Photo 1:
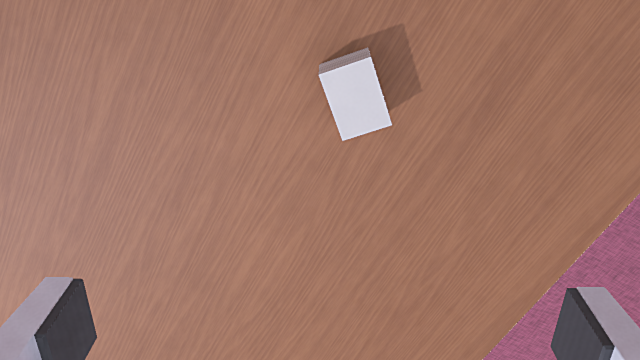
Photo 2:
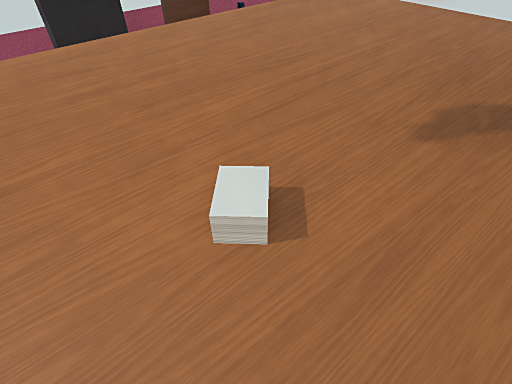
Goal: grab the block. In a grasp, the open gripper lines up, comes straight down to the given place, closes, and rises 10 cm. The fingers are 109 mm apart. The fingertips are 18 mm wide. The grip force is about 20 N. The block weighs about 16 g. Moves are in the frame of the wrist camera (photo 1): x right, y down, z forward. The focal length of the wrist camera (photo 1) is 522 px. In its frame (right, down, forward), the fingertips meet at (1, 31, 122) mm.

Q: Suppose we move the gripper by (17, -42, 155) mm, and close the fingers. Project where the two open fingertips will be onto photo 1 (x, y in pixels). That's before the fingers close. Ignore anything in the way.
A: (251, 157) and (456, 160)

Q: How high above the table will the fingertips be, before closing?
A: 11 mm

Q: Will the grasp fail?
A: Yes.

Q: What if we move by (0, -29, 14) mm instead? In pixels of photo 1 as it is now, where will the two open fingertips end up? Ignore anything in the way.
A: (115, 184) and (533, 191)

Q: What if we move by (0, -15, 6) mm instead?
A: (101, 239) and (547, 247)
